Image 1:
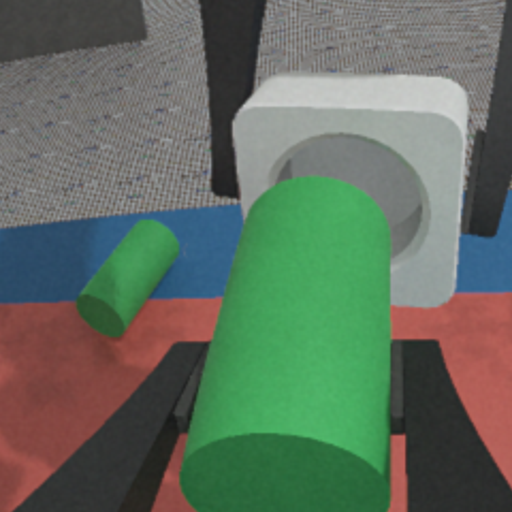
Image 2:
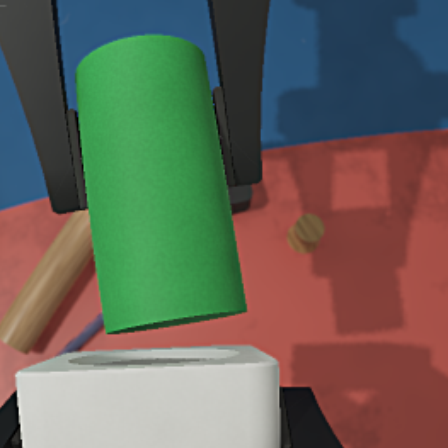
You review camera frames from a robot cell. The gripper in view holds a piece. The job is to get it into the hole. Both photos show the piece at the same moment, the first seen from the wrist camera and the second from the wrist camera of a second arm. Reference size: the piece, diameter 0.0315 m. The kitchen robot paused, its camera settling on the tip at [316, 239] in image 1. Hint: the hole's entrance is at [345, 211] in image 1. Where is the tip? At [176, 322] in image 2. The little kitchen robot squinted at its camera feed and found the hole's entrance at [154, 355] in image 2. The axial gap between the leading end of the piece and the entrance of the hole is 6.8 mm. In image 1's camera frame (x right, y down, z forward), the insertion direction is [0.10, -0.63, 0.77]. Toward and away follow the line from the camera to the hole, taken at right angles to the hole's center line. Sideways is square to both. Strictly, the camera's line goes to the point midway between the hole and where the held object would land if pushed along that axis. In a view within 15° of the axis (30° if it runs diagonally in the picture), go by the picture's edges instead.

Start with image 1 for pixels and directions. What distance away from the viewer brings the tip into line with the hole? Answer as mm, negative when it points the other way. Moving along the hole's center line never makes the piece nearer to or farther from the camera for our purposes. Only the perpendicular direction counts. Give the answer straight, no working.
-4.9

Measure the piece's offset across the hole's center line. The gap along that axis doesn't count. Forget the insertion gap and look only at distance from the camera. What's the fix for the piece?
Move it toward the camera.
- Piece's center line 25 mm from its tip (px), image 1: [305, 321]
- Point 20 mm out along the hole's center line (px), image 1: [326, 263]
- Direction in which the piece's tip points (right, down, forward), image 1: [-0.02, -0.69, 0.73]
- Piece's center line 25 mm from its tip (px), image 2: [160, 213]
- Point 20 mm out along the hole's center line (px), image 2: [150, 262]
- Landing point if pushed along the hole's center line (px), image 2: [178, 353]
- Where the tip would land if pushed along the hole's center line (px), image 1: [323, 223]
